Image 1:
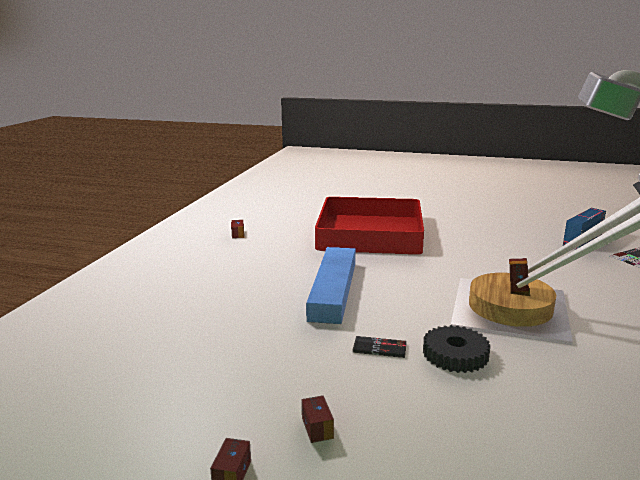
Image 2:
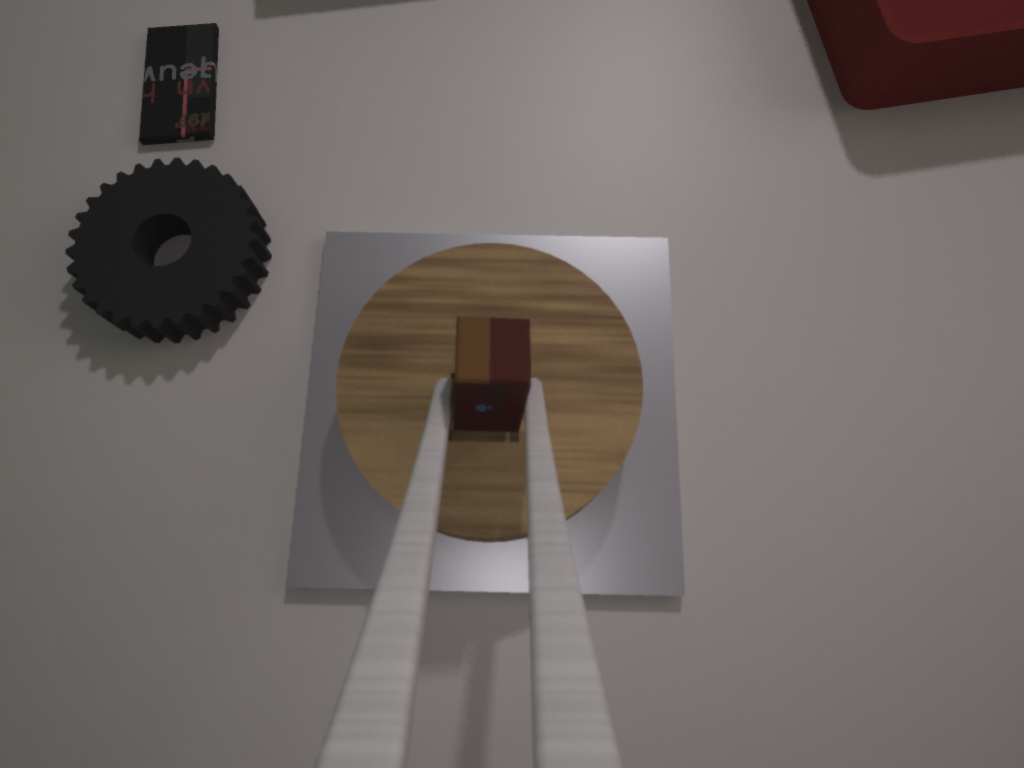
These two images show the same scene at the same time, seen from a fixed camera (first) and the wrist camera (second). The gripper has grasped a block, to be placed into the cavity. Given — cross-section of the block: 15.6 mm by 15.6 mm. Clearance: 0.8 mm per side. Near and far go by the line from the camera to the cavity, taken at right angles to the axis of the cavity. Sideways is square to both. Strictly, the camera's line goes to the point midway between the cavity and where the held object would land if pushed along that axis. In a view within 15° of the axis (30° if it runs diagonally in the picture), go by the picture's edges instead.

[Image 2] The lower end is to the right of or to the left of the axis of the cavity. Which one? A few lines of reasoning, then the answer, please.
Lower end at (486, 402), cavity at (484, 407)
Gap along the axis ≈ 1.9 mm
Pushed straight in, it lands at (486, 404)
Its miss has a component of 2.5 px to the right
Scale that way ≈ 4.11 px/mm
Offset = 2.5 / 4.11 = 0.6 mm
Answer: right

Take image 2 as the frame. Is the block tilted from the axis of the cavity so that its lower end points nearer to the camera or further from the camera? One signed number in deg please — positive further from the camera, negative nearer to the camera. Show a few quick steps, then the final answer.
Lower end at (486, 402)
20 mm back along its center line: (491, 364)
If it were straight, that would be at (482, 377)
The difference has a component of 12.6 px further from the camera
At about 4.44 px/mm, that's 12.6 / 4.44 = 2.8 mm
Its back end leans asin(2.8 / 20) = 8° that way, so its lower end points nearer to the camera
Answer: -8

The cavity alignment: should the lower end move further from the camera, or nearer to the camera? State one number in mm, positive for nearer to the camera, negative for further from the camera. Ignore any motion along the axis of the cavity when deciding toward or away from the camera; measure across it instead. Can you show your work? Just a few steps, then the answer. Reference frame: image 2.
Image 2: lower end at (486, 402), cavity at (484, 407)
Image 1: lower end at (519, 288), cavity at (520, 291)
Let g be the gap along the axis, d the offset away from image 2's camera, and s the offset to the right in image 2
s ≈ 0.6 mm
In image 2 it looks 1.1 mm out along the axis: 0.26 g + 0.97 d - 0.01 s = 1.1
In image 1 it looks 1.9 mm out along the axis: 0.91 g - 0.1 d + 0.41 s = 1.9
Solving: g = 1.9 mm, d = 0.6 mm
Answer: +0.6

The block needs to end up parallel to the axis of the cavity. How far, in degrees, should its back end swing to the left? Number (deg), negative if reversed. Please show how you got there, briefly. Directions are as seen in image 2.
Lower end at (486, 402)
20 mm back along its center line: (491, 364)
If it were straight, that would be at (482, 377)
The difference has a component of 10.5 px to the right
At about 4.67 px/mm, that's 10.5 / 4.67 = 2.2 mm
Its back end leans asin(2.2 / 20) = 6° that way, so its lower end points to the left
Answer: +6
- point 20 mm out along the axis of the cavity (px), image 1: (522, 271)
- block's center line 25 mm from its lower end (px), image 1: (518, 262)
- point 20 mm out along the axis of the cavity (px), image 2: (480, 383)
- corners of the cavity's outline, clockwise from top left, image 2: (450, 373), (520, 374), (518, 442), (447, 441)
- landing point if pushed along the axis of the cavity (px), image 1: (519, 290)
